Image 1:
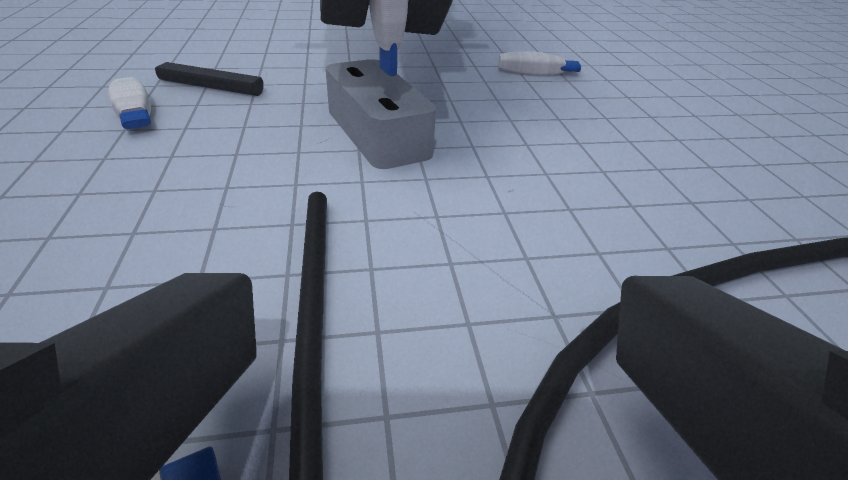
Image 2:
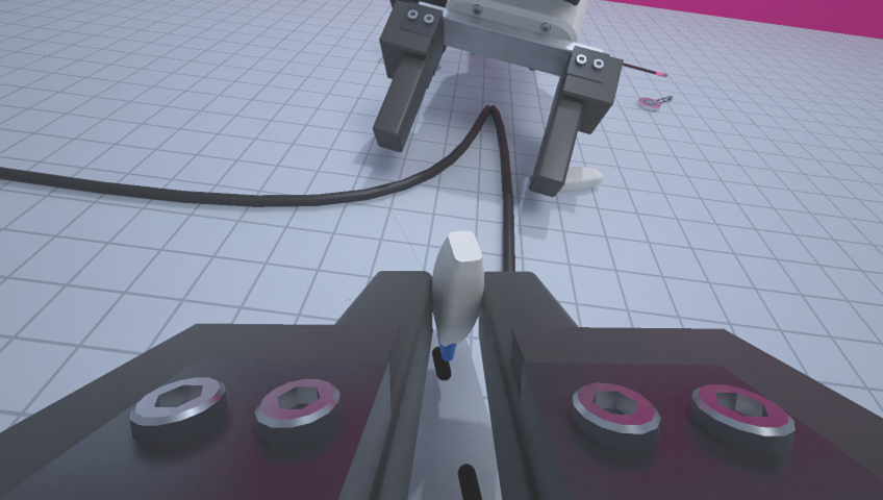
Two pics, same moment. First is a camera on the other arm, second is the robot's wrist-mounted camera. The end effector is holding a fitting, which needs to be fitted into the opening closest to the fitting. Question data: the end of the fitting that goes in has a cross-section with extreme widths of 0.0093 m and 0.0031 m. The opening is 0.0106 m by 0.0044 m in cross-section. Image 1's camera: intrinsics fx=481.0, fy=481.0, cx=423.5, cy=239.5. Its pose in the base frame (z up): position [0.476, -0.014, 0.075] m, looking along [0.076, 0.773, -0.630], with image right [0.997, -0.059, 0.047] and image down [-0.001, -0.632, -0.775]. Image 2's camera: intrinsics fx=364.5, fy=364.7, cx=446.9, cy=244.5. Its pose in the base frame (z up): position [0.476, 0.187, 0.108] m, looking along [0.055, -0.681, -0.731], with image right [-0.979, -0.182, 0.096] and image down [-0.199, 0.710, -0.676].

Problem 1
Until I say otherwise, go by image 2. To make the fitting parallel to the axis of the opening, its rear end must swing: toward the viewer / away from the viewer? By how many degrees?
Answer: 0°
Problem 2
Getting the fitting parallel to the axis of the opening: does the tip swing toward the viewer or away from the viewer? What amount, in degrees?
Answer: 0°
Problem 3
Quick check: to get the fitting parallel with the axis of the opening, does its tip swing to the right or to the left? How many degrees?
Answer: 0°
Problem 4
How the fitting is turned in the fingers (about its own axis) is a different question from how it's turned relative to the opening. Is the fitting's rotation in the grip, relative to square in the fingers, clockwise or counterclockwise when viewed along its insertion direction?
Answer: Counterclockwise
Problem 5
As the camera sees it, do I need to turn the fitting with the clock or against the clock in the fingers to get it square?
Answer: with
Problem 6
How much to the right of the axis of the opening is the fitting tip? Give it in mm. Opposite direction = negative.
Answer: 0.0
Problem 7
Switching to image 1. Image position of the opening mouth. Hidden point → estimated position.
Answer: x=388, y=103
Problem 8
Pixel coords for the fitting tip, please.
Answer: x=388, y=71
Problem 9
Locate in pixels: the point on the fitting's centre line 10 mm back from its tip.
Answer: x=388, y=38
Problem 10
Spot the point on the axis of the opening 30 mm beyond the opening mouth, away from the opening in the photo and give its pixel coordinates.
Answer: x=388, y=7
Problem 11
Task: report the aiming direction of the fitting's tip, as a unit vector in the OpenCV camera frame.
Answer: [-0.04, 0.77, 0.63]
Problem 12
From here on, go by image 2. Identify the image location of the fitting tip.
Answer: x=445, y=345
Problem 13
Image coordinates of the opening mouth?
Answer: x=441, y=363
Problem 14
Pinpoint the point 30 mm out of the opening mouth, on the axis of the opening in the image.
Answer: x=452, y=305
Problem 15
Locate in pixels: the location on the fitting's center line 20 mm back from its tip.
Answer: x=453, y=304
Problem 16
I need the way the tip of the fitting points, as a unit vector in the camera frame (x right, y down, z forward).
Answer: [-0.10, 0.68, 0.73]
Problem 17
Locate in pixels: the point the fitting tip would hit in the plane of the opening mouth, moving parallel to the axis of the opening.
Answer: x=441, y=363
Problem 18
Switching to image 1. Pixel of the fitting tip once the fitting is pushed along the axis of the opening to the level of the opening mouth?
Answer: x=388, y=103
